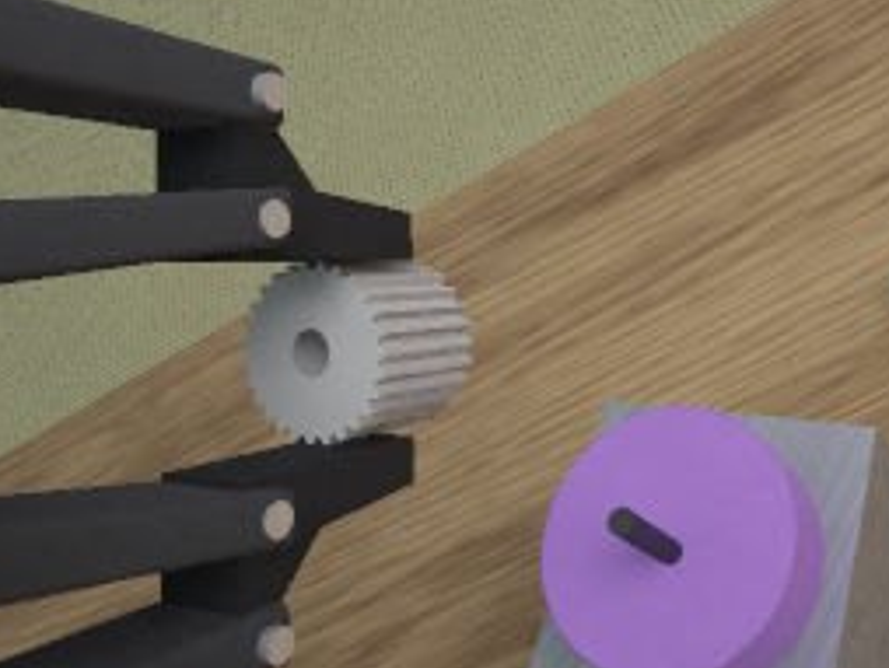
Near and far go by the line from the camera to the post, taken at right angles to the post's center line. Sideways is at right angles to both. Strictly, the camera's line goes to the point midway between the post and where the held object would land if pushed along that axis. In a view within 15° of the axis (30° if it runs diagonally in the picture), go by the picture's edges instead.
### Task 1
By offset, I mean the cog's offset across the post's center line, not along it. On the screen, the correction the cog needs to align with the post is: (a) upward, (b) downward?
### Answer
(b) downward

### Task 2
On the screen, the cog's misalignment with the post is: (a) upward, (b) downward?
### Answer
(a) upward

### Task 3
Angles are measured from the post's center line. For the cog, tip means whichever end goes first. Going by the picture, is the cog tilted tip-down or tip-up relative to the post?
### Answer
tip-up

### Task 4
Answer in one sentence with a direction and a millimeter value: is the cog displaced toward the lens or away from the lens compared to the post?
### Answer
It is displaced 8.5 mm away from the lens.

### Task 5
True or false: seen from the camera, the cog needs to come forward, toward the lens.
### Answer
True

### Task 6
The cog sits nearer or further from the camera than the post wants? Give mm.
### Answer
Further, 8.5 mm.

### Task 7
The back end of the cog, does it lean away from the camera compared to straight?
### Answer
No

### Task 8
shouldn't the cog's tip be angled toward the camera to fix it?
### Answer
yes

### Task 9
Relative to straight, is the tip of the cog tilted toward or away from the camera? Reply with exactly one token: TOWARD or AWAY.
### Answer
AWAY
